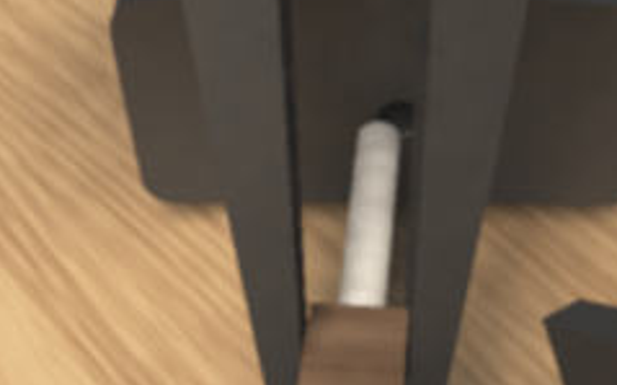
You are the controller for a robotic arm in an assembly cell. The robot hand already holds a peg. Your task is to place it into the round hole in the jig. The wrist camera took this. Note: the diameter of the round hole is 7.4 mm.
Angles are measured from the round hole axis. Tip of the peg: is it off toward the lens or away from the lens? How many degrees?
Toward the lens, 2°
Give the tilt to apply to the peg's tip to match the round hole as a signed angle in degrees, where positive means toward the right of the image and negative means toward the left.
-5°
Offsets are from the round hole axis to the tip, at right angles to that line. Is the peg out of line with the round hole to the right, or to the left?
left
